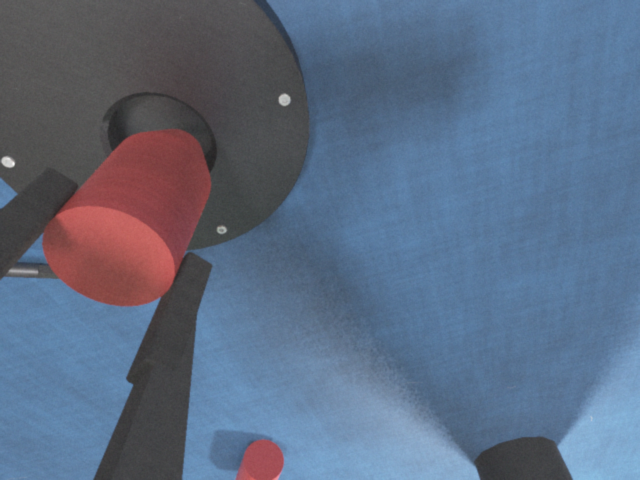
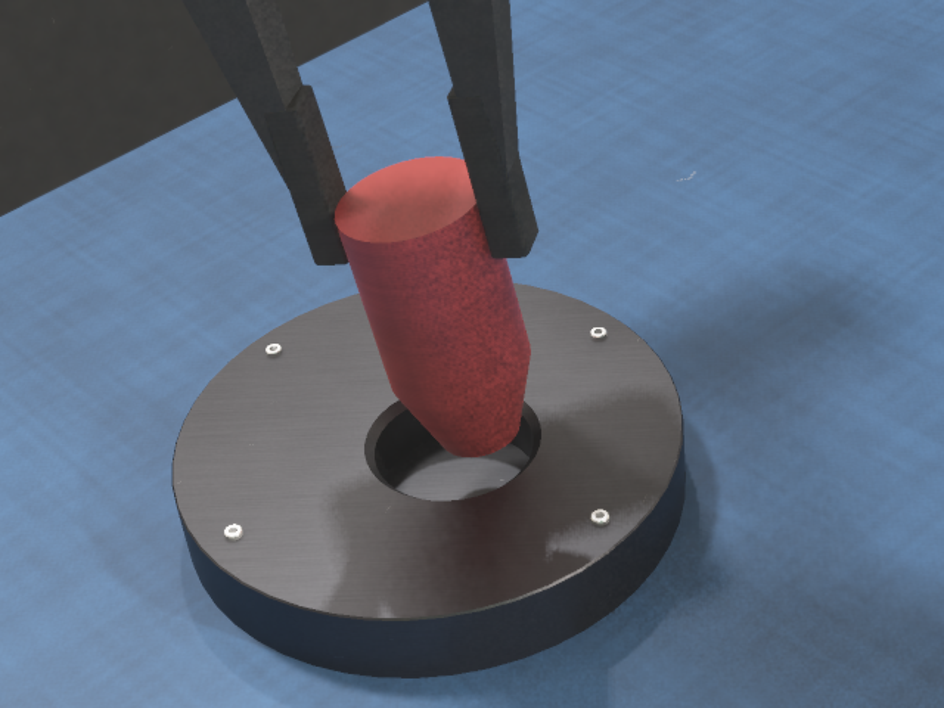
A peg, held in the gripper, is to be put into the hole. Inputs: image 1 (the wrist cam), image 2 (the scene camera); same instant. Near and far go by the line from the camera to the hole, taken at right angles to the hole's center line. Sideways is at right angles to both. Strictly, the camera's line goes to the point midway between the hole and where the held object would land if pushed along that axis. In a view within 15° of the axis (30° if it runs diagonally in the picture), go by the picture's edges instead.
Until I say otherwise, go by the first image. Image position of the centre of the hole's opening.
(160, 146)
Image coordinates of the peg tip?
(177, 152)
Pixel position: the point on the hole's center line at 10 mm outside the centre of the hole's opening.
(154, 160)
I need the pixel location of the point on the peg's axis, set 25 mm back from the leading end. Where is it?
(156, 186)
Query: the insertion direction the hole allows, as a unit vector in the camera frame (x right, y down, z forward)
[-0.09, -0.66, 0.75]
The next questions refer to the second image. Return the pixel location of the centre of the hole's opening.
(452, 439)
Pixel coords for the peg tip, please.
(480, 430)
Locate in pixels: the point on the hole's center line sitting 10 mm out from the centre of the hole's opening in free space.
(447, 405)
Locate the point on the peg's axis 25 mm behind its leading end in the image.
(453, 343)
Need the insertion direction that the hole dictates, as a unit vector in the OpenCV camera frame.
[0.10, 0.78, 0.62]
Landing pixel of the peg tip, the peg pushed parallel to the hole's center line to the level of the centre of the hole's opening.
(480, 435)
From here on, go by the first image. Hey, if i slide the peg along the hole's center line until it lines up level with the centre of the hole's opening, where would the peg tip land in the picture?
(178, 150)
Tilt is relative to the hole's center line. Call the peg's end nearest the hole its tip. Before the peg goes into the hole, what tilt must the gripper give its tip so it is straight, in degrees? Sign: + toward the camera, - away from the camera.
+2°
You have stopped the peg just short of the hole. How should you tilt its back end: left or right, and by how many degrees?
Right, 8°
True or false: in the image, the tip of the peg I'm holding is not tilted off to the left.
True
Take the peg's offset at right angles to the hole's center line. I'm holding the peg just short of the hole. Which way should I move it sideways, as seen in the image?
Left.
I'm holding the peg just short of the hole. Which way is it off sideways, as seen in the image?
Right.
